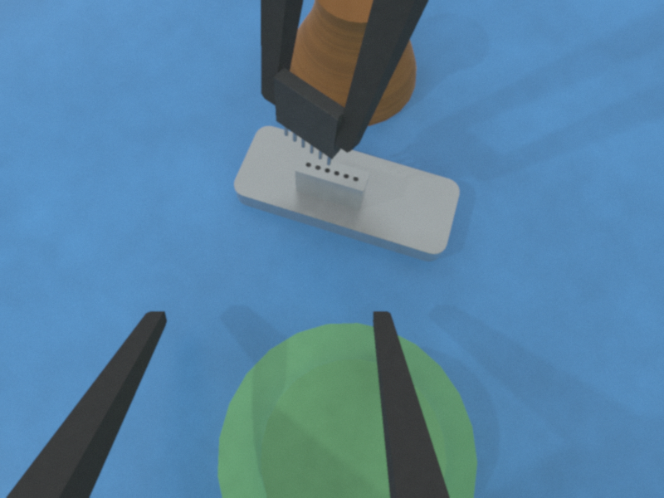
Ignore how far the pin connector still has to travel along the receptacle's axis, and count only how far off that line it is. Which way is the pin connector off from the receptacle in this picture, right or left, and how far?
Left, 8.6 mm
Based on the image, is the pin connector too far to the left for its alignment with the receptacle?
Yes
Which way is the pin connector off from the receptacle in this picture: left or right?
left
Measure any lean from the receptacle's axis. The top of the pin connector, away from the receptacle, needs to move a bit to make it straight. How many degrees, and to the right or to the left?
2.2° to the left
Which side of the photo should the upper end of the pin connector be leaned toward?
The left.
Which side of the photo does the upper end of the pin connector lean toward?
The right.
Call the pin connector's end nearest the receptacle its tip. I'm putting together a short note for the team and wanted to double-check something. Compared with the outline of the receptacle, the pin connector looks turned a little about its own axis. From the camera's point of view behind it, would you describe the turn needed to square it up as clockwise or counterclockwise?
Counterclockwise
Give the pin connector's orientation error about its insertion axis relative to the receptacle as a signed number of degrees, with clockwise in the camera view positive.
18.6°
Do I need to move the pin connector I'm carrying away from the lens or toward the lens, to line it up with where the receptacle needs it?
I need to move it toward the lens.
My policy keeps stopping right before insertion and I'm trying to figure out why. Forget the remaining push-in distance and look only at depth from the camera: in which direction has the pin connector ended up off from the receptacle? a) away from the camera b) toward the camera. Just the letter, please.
a
